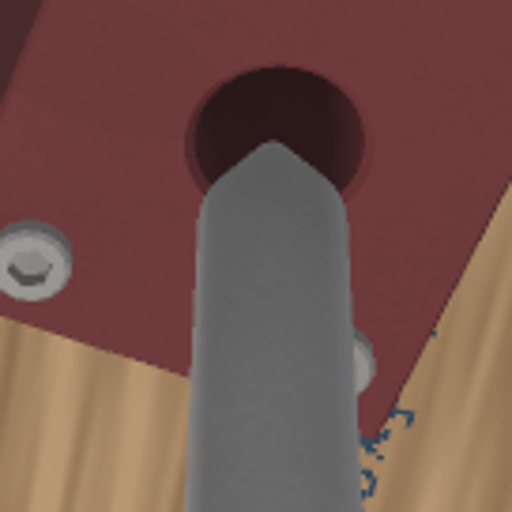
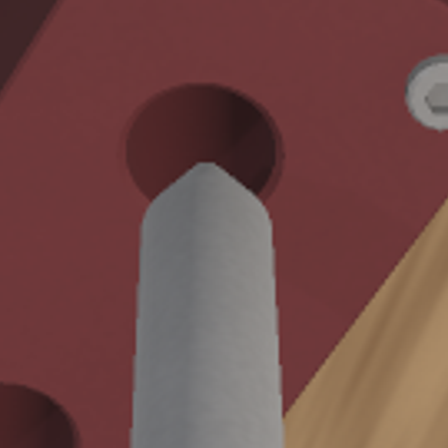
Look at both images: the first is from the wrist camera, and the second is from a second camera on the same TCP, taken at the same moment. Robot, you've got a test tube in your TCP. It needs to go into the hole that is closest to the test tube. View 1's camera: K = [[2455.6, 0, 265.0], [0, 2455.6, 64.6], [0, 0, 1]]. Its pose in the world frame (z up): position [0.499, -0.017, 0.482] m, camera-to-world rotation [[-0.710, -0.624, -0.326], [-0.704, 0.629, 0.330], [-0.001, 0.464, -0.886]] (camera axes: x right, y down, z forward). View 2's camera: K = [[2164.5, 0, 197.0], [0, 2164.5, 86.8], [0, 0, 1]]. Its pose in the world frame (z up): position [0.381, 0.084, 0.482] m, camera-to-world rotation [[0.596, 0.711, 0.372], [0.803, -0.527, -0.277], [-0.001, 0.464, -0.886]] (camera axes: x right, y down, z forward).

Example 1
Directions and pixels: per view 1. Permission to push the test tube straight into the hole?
Yes. It's lined up and straight, so push it straight in.
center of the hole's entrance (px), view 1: [279, 146]
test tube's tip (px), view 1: [272, 157]
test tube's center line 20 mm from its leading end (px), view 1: [273, 334]
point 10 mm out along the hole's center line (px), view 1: [280, 228]
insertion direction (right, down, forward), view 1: [0.00, -0.46, 0.89]
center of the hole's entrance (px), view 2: [200, 156]
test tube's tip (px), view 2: [206, 175]
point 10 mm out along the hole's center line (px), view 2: [200, 228]
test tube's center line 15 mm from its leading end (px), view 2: [206, 289]
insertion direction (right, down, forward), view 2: [0.00, -0.46, 0.89]
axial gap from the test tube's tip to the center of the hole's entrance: 0.2 cm
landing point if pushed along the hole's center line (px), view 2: [206, 161]
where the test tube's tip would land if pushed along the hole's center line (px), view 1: [272, 141]
